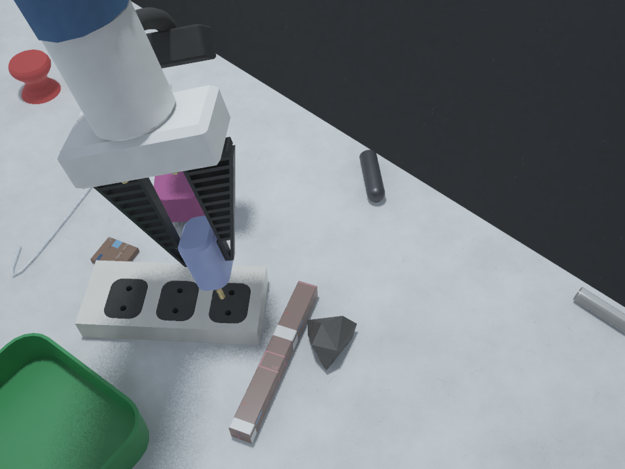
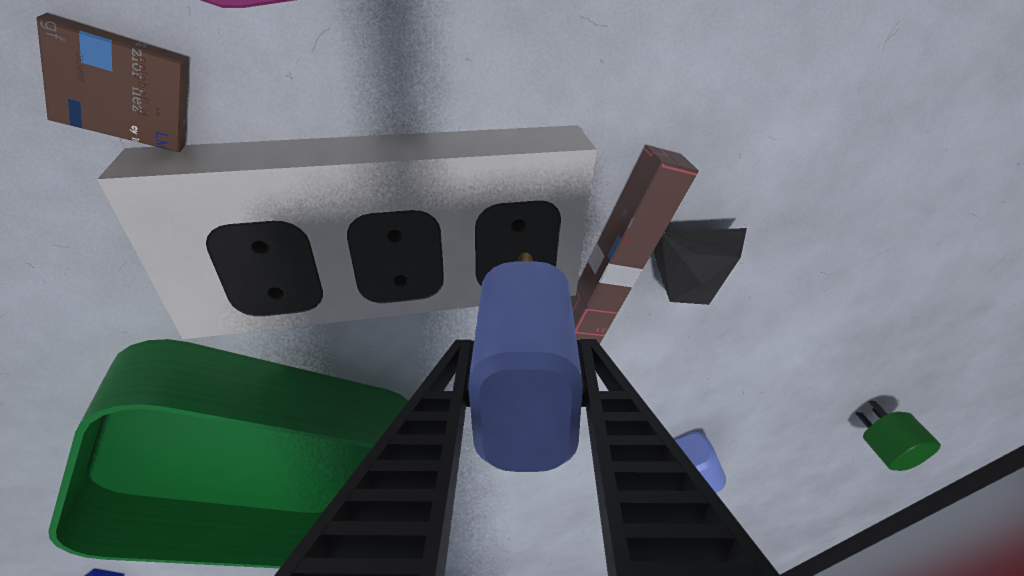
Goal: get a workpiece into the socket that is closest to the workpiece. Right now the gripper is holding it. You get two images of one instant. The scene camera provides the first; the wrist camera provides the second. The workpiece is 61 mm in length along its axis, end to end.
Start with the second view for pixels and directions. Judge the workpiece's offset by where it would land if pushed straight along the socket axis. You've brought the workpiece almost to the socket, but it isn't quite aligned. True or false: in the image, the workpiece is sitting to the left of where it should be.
True

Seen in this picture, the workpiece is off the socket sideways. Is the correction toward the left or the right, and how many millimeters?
Toward the right, 1.5 mm

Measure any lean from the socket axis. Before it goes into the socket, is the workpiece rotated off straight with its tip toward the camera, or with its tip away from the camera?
It's rotated with its tip away from the camera.

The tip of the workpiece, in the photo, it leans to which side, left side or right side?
right

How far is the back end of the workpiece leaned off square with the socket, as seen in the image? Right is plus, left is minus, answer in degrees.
-10°

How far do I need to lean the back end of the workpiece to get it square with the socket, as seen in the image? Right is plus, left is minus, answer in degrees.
10°

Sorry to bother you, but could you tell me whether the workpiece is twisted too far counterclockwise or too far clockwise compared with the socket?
Counterclockwise
